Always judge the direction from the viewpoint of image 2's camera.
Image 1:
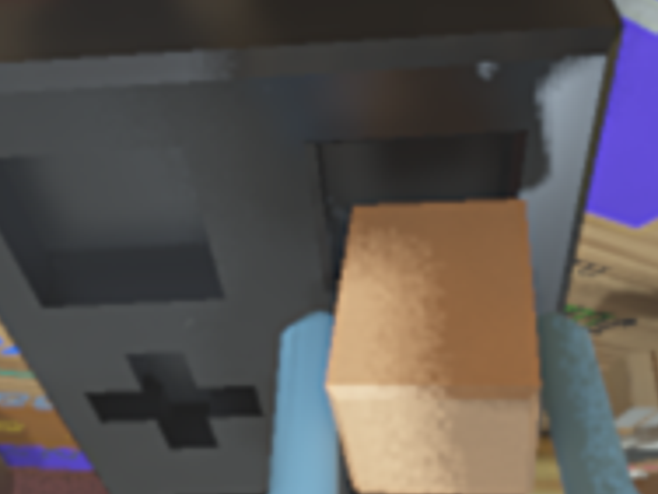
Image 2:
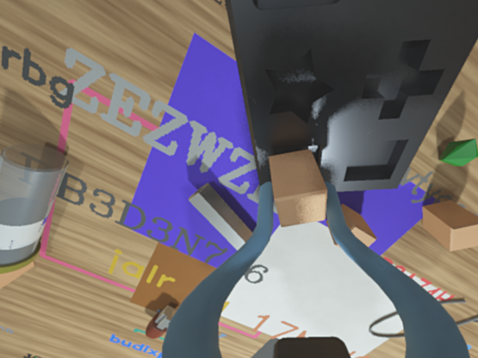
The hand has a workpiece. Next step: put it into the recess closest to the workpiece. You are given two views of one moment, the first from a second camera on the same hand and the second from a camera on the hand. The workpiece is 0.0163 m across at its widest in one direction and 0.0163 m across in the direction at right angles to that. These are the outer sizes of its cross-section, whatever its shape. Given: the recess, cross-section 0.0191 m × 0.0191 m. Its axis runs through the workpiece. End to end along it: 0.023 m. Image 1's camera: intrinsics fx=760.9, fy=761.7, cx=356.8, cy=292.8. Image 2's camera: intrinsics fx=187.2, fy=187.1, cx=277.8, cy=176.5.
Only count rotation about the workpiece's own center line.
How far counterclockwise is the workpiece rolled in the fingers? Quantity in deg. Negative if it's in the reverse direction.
8
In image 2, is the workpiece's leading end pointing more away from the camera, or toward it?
Away
